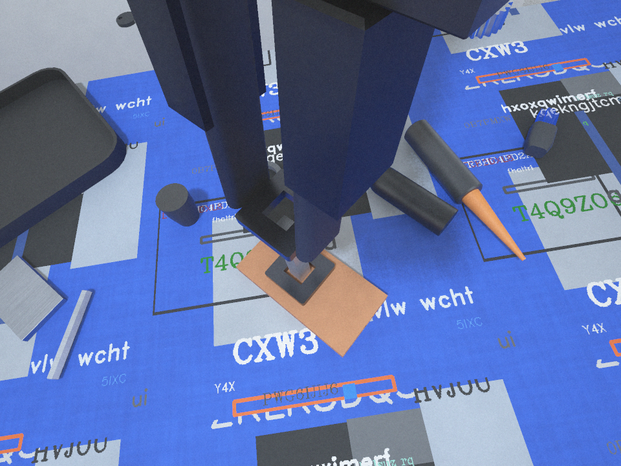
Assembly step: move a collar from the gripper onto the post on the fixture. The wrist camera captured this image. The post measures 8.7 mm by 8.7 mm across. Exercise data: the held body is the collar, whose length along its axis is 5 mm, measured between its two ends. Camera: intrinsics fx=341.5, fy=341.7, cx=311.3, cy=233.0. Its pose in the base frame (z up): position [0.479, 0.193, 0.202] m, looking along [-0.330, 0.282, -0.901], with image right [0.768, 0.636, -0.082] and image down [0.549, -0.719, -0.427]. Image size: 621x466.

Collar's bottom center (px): (286, 216)
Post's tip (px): (285, 226)
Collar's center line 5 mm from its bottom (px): (285, 210)
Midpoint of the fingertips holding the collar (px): (282, 216)
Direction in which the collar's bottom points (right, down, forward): [0.08, 0.43, 0.90]
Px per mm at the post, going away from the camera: 2.0
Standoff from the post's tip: 7.6 mm
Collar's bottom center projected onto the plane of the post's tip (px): (289, 224)
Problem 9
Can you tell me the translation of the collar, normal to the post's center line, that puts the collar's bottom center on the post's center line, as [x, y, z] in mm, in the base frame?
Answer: [-0.6, -2.1, 0.0]
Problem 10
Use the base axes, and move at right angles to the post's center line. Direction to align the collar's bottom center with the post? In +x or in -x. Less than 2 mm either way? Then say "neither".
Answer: neither
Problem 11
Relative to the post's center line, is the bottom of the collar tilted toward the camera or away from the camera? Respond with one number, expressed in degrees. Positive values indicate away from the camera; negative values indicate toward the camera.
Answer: -0.1
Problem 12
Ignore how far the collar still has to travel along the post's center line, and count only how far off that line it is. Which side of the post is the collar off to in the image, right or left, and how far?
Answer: Right, 2.1 mm
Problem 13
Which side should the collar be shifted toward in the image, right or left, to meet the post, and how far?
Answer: Left, 2.1 mm
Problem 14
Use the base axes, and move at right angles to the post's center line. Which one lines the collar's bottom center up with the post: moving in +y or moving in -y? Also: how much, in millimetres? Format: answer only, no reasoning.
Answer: -y, 2.1 mm
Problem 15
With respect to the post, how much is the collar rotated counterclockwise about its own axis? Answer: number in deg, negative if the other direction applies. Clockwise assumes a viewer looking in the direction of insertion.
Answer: 0.0
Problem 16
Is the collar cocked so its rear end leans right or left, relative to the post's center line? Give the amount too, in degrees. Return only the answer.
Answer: Right, 0.4°
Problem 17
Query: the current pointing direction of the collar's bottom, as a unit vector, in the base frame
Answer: [0.00, -0.01, -1.00]
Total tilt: 0.4°
